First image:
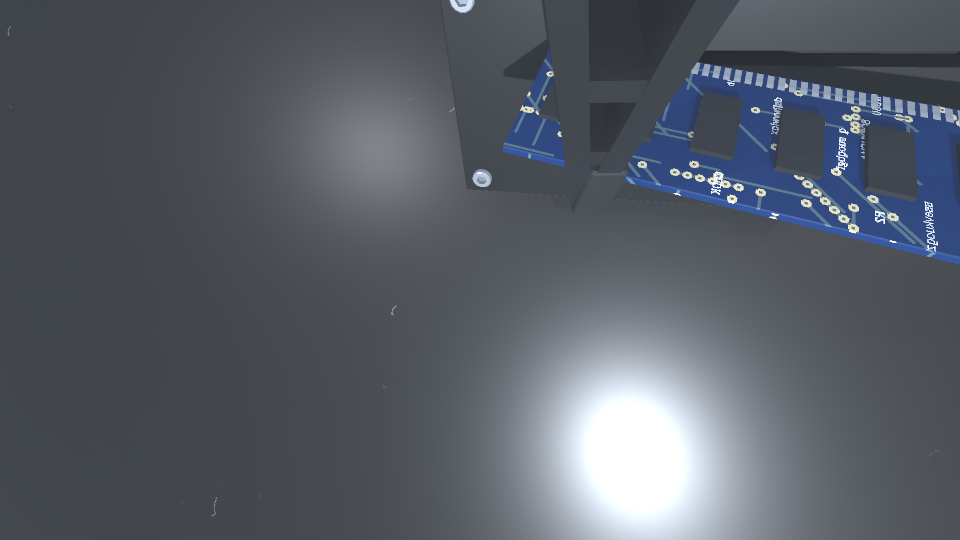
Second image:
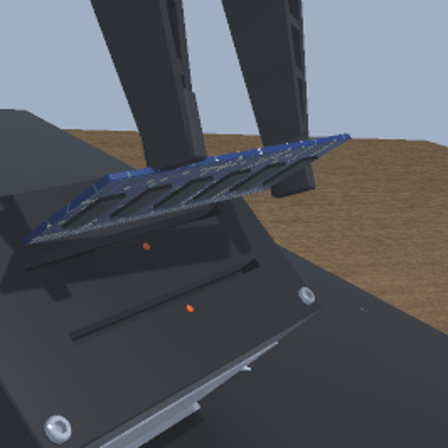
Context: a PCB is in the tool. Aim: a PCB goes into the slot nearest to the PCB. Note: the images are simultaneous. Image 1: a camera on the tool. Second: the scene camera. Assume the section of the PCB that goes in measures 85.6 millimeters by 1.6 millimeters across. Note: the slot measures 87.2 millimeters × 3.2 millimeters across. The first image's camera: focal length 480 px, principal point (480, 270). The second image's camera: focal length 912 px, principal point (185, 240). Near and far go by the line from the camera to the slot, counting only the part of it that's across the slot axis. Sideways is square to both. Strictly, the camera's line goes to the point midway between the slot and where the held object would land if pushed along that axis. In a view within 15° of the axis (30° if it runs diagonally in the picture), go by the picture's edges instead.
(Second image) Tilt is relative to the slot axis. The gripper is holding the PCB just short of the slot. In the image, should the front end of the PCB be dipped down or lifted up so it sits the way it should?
down

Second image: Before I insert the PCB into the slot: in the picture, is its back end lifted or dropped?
Dropped

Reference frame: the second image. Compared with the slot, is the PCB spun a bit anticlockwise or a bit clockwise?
clockwise

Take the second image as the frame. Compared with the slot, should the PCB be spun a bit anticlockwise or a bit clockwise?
anticlockwise

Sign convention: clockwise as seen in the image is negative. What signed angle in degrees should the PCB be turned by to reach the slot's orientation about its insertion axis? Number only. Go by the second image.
5

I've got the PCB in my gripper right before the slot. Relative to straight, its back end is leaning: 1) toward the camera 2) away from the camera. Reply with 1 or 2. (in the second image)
1

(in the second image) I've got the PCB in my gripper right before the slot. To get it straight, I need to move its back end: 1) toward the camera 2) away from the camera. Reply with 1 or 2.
2
